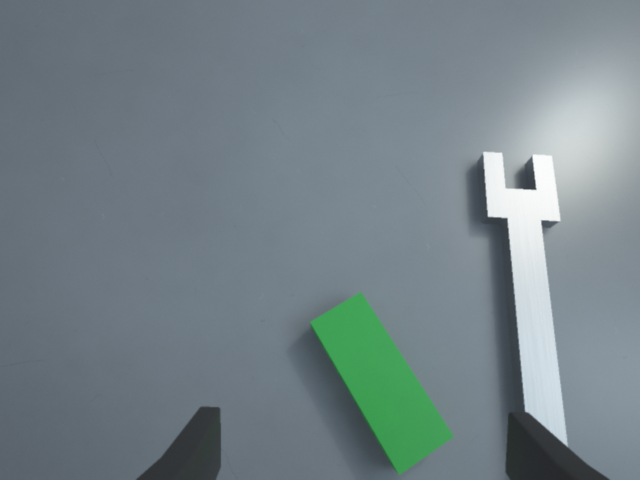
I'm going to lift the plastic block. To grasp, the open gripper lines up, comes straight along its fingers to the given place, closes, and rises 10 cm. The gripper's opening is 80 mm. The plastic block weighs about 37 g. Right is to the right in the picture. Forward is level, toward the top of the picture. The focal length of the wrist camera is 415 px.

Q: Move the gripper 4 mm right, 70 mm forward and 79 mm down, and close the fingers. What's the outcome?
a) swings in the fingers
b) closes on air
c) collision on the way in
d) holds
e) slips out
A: b

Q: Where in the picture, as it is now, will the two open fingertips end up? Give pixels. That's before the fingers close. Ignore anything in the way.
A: (274, 273) and (429, 275)

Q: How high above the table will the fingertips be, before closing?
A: 24 mm

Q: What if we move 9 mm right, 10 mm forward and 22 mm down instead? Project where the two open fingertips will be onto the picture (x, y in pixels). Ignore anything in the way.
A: (265, 397) and (502, 401)

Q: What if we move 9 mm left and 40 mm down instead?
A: (220, 426) and (436, 430)
